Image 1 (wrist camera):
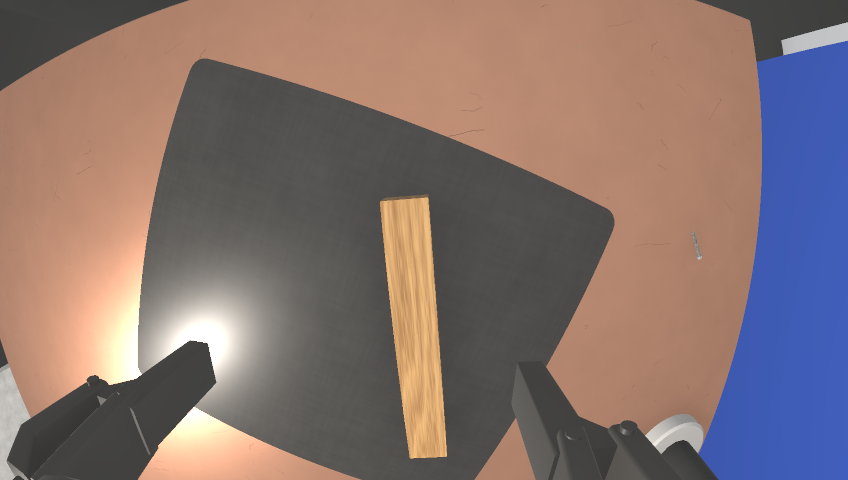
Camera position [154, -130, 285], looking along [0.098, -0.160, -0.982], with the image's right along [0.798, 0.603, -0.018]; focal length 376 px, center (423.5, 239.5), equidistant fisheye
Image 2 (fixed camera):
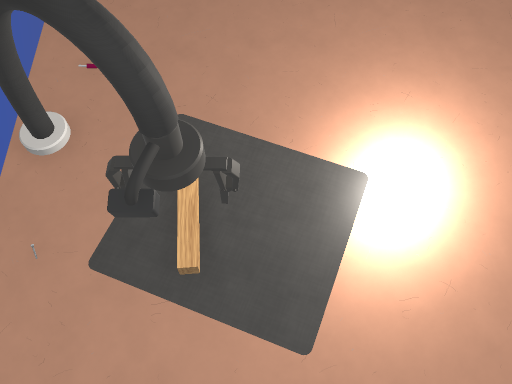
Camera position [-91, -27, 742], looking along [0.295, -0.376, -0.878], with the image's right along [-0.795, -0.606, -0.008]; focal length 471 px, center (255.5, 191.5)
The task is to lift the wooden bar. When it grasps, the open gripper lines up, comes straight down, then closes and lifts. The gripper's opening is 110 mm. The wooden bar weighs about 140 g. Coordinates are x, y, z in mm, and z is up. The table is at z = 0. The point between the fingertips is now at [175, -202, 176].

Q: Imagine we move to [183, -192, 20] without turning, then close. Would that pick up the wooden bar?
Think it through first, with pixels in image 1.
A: Open fingertips: [337, 259] and [486, 263]
Their height above the table: 20 mm
Way in: clear.
The fingers overlap it by 12 mm from their tips.
Width at the pads: 34 mm
Once gripped, the pads press on it about 5° from head-on.
Weight: about 140 g
Center of mass: [418, 340], 67 mm horizontally from the middle of where it's gripped
The pads can hold that.
Answer: Yes.

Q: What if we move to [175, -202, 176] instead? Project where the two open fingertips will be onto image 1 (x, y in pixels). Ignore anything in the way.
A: [211, 363] and [513, 383]

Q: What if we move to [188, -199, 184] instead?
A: [233, 393] and [551, 409]

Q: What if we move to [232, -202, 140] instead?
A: [353, 398] and [582, 396]

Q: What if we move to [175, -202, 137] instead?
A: [254, 324] and [496, 335]
